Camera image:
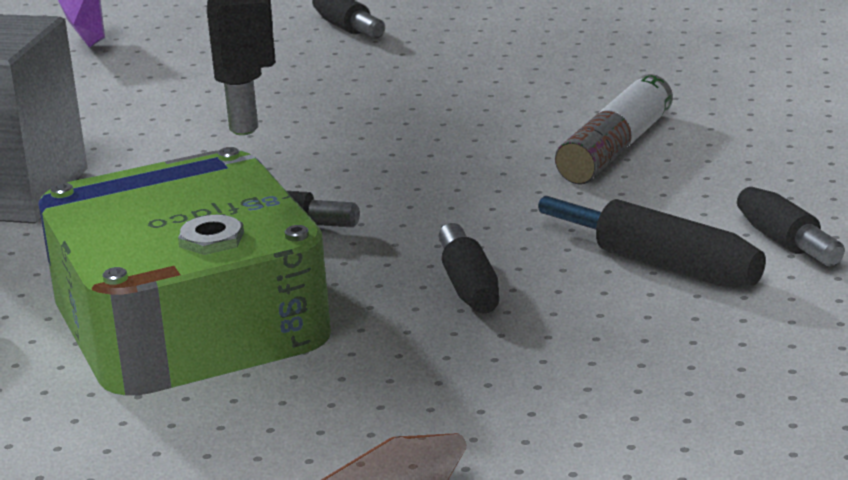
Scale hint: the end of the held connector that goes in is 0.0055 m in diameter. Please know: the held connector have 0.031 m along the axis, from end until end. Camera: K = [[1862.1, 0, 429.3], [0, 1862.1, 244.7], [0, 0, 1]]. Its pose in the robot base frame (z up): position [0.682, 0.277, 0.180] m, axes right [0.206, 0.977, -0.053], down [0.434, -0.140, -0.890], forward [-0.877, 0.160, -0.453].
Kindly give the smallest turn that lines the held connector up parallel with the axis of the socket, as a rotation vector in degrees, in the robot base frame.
[0, 2, 0]
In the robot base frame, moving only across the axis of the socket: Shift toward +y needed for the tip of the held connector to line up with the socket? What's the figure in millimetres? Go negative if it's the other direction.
-8
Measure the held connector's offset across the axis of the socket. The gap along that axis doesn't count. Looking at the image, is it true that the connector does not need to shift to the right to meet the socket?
Yes
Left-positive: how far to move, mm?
8 mm
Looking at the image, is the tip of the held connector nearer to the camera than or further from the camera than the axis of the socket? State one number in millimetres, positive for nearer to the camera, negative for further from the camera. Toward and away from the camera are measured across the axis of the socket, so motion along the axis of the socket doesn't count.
0
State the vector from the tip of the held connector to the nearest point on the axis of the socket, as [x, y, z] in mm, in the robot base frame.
[-0.2, -8.3, 0.0]
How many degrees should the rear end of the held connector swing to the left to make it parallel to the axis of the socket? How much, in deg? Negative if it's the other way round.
-0.2
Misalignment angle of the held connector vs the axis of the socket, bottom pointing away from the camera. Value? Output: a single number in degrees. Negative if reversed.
-2.5
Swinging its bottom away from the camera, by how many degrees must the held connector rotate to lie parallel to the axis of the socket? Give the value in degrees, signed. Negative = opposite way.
+2.5
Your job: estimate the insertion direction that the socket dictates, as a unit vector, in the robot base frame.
[0.00, 0.00, -1.00]
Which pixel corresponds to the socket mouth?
(210, 228)
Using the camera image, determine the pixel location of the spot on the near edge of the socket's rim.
(211, 235)
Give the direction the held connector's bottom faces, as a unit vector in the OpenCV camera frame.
[0.06, 0.91, 0.41]
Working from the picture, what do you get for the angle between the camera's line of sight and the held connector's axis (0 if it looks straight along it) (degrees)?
69.5°
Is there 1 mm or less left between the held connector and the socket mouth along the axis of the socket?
No
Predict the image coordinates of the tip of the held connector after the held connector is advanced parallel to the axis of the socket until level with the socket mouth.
(254, 222)
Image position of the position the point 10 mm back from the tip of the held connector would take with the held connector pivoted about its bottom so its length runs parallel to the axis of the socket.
(238, 81)
